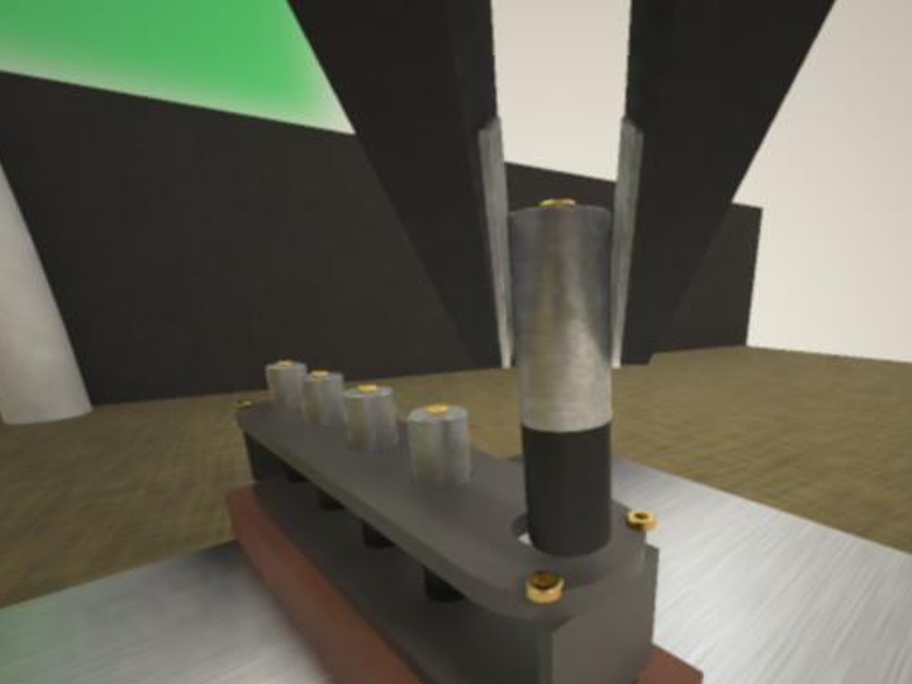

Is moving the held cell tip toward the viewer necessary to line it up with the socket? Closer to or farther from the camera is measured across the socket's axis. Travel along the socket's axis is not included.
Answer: No

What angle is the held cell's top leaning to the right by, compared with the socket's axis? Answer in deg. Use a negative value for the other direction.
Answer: -2

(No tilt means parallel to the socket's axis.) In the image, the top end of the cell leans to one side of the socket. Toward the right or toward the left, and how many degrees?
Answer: Toward the left, 2°

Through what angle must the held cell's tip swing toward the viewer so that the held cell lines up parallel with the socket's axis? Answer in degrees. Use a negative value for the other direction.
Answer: 1

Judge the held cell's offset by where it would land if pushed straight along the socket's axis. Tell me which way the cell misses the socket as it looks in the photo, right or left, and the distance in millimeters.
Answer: Right, 3.9 millimeters

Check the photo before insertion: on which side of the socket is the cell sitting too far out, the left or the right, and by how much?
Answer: The right, 3.9 mm

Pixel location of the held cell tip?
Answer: (569, 534)

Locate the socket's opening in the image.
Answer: (549, 525)

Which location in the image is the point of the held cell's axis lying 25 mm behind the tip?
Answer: (564, 392)

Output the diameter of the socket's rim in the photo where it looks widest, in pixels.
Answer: 75

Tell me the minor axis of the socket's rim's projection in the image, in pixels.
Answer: 38

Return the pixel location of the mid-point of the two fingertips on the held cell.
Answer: (561, 346)

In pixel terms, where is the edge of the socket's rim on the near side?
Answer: (548, 546)

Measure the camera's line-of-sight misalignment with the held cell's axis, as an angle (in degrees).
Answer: 58

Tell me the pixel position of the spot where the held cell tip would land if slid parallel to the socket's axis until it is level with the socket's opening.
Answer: (569, 558)

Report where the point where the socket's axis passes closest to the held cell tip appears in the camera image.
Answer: (548, 503)

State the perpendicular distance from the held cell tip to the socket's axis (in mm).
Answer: 12.1
